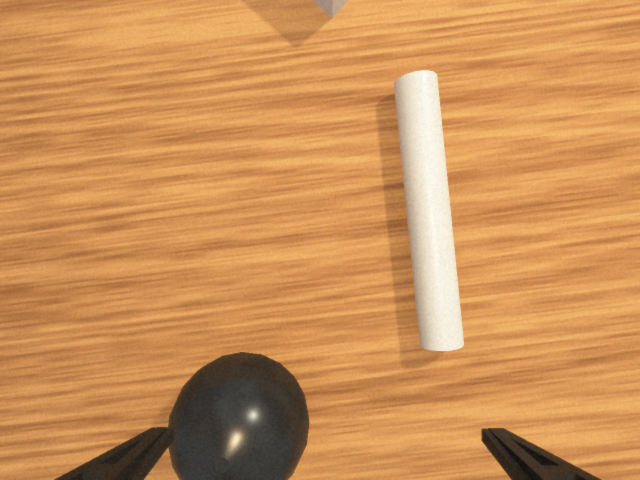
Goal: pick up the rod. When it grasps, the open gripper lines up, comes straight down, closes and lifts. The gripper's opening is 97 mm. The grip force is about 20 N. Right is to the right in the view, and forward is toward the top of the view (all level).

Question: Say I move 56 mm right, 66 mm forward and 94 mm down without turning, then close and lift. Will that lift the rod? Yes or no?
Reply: Yes

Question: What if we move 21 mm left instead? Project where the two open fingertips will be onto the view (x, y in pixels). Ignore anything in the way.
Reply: (109, 433) and (414, 433)

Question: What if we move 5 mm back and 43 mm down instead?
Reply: (214, 392) and (439, 393)

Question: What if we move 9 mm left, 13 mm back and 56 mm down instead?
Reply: (204, 397) and (412, 397)

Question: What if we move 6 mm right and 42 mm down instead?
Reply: (228, 382) and (455, 382)

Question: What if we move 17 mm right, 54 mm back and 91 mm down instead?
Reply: (269, 446) and (443, 446)
